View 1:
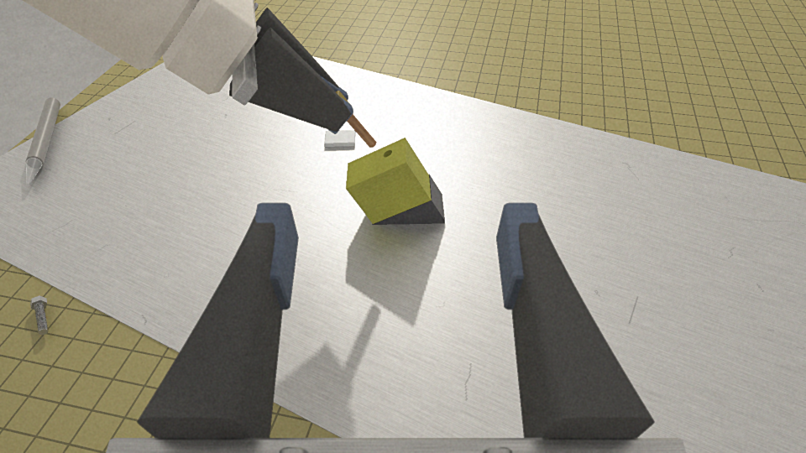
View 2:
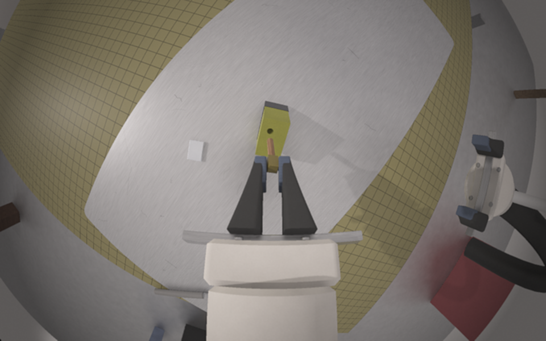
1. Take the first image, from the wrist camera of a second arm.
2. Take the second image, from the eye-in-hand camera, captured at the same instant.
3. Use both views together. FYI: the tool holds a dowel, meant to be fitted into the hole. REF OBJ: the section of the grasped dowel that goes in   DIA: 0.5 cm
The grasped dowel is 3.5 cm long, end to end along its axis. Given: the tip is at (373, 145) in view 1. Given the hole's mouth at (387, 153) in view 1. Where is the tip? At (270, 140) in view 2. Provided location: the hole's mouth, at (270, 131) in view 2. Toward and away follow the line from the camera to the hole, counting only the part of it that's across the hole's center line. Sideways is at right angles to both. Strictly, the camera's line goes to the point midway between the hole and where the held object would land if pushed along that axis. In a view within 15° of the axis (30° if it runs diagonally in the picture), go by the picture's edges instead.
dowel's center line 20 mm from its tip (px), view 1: (351, 119)
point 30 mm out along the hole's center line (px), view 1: (358, 110)
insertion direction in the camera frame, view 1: [0.47, 0.64, 0.61]
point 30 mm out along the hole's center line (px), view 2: (269, 149)
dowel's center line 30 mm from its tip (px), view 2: (272, 164)
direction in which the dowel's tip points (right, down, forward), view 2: [-0.07, -0.64, 0.77]
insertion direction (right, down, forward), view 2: [0.00, -0.57, 0.82]
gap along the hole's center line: 9 mm
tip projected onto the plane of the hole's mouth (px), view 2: (270, 135)
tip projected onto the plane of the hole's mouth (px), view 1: (381, 157)

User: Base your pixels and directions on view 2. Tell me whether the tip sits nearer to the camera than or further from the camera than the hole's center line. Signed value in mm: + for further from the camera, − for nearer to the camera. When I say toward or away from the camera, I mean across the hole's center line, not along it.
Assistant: 4

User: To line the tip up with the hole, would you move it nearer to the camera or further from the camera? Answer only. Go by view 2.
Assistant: nearer

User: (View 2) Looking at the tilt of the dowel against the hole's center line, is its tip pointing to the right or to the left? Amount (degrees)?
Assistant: left, 4°

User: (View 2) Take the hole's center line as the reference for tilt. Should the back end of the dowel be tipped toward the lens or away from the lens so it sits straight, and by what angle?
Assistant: Toward the lens, 5°
